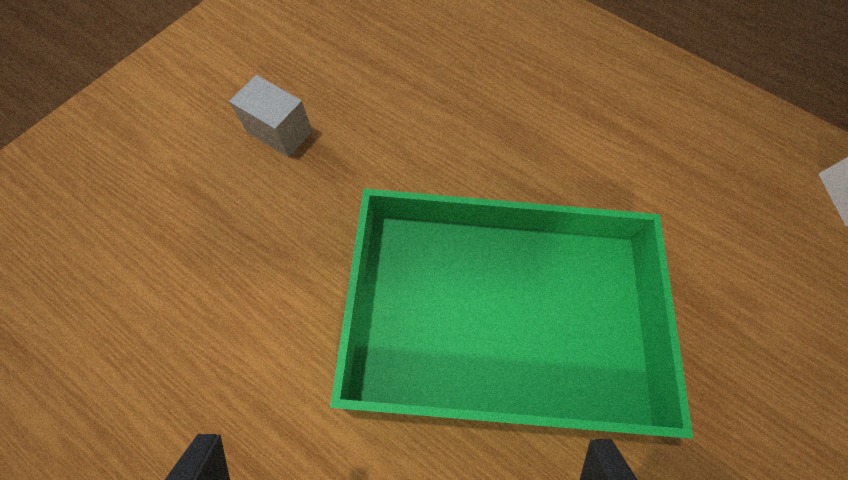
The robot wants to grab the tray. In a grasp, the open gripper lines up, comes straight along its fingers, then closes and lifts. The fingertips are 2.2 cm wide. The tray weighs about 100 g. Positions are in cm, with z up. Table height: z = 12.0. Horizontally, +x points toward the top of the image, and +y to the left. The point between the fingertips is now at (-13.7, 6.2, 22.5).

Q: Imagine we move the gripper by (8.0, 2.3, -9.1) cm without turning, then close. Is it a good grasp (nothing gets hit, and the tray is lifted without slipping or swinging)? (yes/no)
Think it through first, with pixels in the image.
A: Open fingertips: (277, 278) and (458, 282)
Their height above the table: 1.4 cm
Way in: clear.
The fingers overlap it by 3.2 cm from their tips.
Width at the pads: 0.4 cm
Once gripped, the pads press on it head-on.
Weight: about 100 g
Center of mass: (503, 309)
The pads can hold that.
Answer: yes

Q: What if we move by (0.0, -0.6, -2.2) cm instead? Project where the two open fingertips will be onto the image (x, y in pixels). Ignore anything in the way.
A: (272, 456) and (574, 459)

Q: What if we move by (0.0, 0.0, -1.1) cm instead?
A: (242, 458) and (568, 462)

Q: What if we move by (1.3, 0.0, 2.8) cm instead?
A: (187, 413) and (620, 420)
